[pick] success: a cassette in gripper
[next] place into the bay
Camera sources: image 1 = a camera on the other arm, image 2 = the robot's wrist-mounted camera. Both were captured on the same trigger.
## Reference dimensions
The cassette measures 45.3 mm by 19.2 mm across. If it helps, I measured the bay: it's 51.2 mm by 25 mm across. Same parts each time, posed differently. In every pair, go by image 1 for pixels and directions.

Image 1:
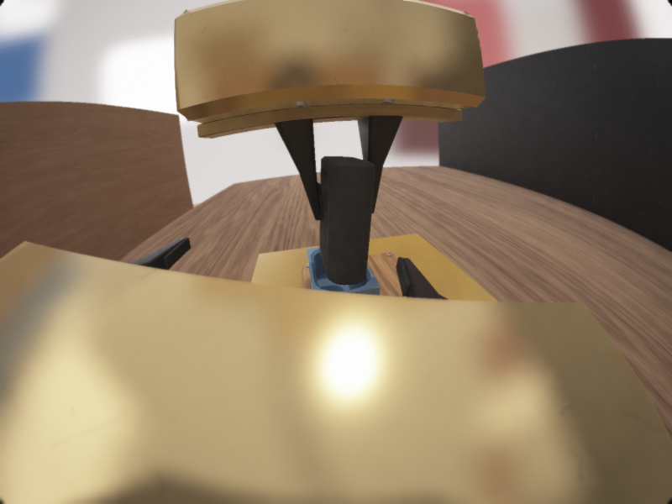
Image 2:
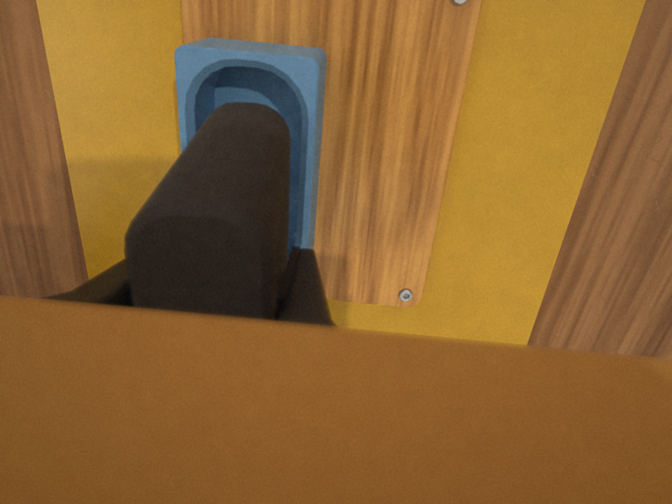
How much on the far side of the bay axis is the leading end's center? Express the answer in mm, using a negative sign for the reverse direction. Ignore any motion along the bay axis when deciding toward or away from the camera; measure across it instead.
-3
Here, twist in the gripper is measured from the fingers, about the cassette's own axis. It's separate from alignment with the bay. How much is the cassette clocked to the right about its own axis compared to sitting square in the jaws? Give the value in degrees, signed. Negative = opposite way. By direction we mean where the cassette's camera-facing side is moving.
0

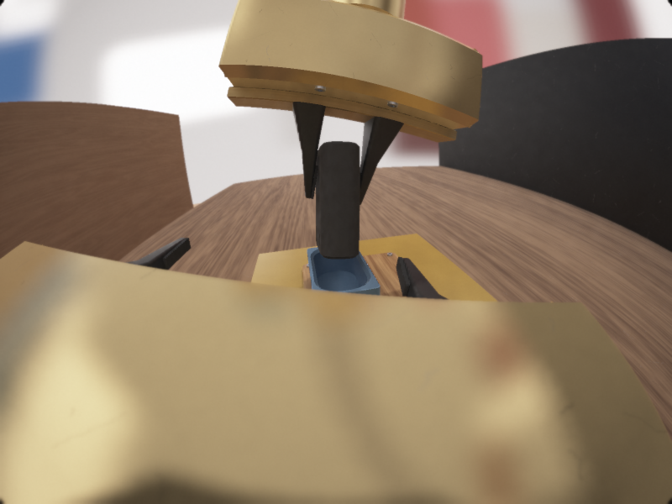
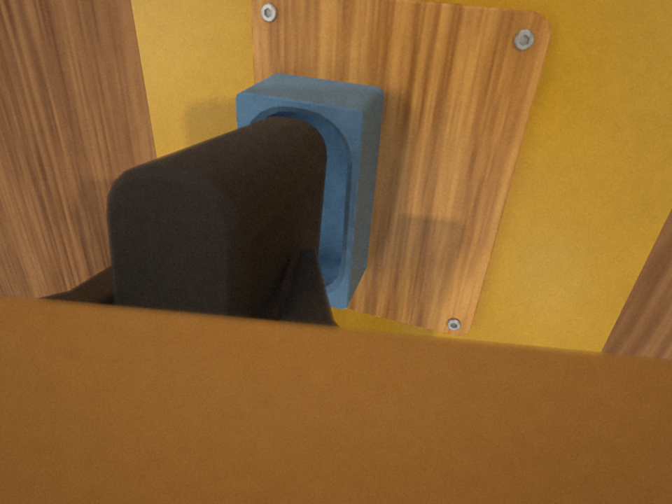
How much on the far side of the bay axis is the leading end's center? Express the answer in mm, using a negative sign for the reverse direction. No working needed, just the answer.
4
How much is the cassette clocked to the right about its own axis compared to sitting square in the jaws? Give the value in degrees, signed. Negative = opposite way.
-1

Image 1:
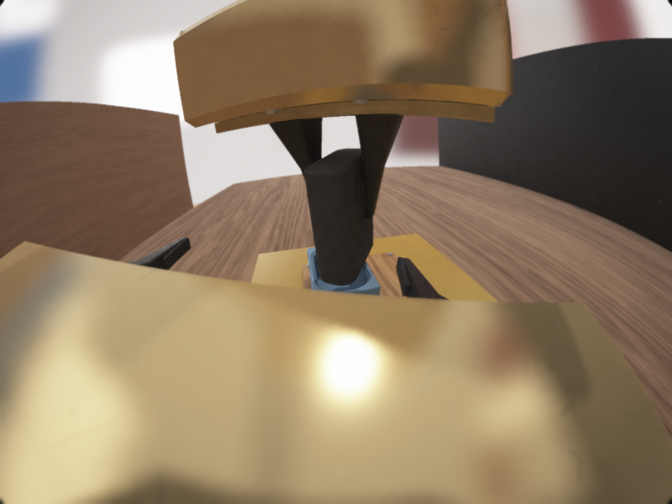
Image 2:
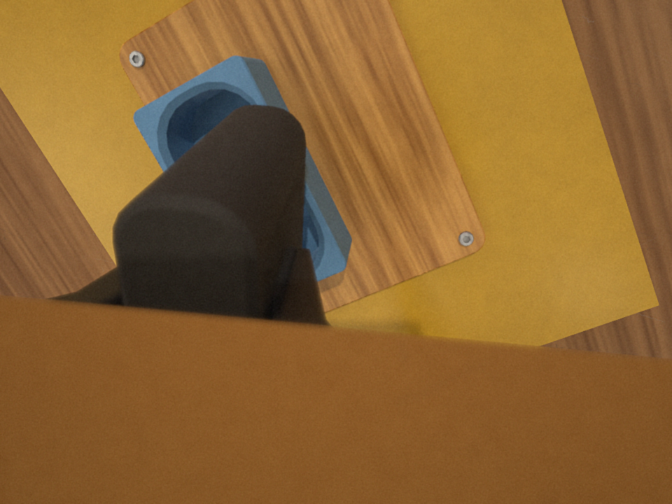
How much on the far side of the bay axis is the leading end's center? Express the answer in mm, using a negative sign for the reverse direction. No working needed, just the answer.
-2
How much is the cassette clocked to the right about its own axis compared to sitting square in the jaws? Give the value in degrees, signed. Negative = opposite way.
0

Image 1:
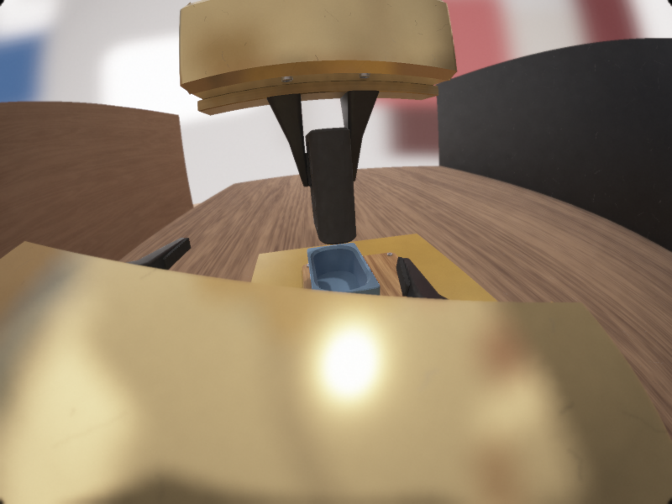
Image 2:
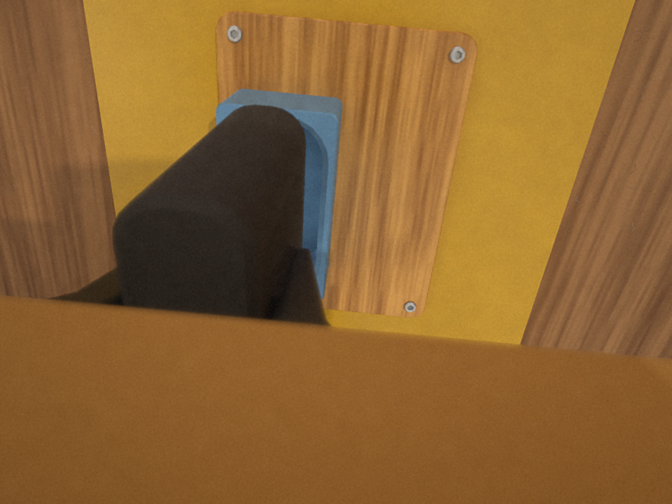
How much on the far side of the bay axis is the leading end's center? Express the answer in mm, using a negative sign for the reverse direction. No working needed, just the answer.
11
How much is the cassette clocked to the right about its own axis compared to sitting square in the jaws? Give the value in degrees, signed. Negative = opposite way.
0

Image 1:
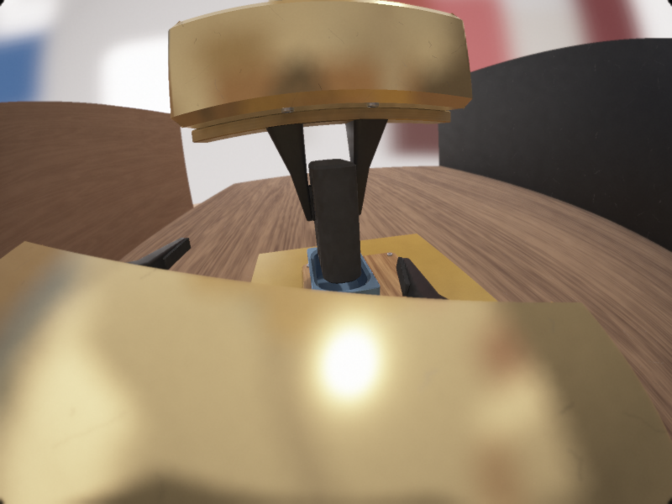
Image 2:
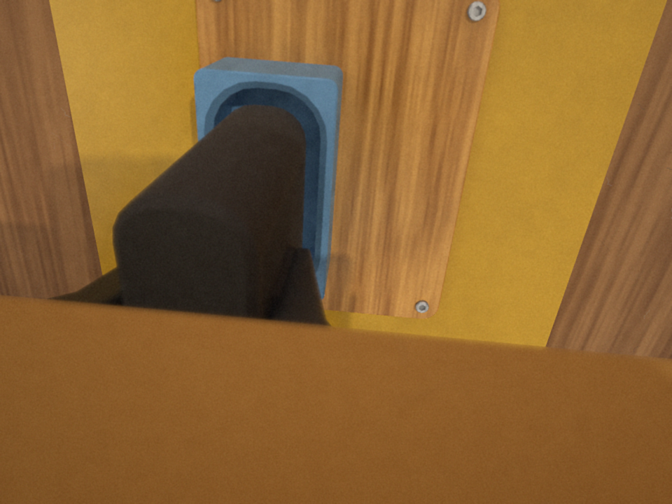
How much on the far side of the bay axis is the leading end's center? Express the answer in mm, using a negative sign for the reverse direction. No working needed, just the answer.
0
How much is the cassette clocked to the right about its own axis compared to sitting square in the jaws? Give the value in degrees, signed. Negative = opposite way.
0
